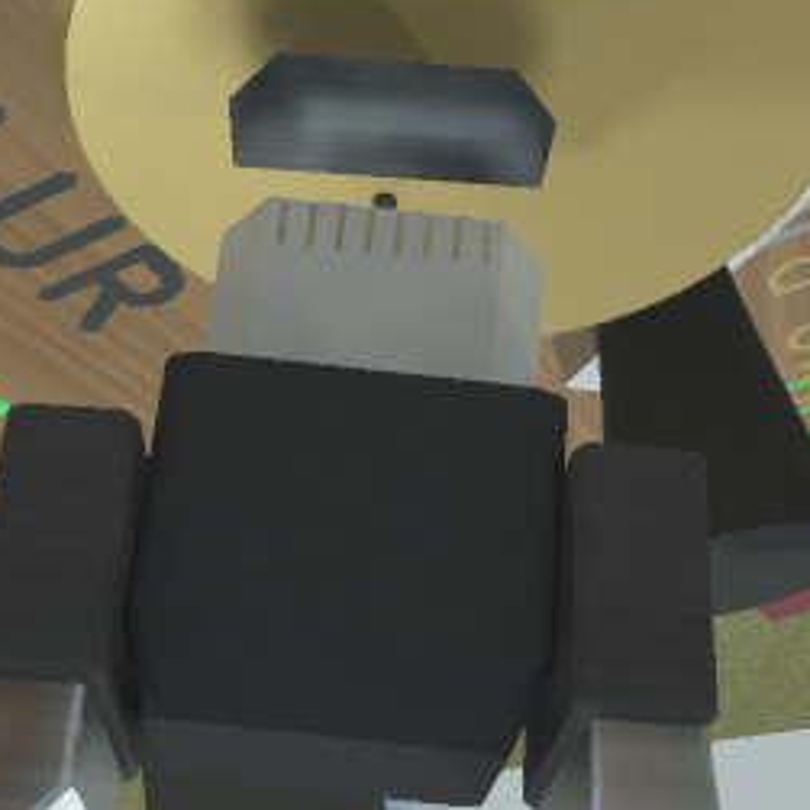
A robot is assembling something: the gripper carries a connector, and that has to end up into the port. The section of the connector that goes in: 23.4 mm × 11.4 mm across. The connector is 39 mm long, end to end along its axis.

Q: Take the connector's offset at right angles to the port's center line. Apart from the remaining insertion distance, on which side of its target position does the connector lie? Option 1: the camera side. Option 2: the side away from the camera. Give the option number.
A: 2

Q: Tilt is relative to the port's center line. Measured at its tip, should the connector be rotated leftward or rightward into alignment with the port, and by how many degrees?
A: Leftward, 2°

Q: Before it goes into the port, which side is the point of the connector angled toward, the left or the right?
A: It's angled toward the right.

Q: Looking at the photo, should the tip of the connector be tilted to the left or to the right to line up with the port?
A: To the left.
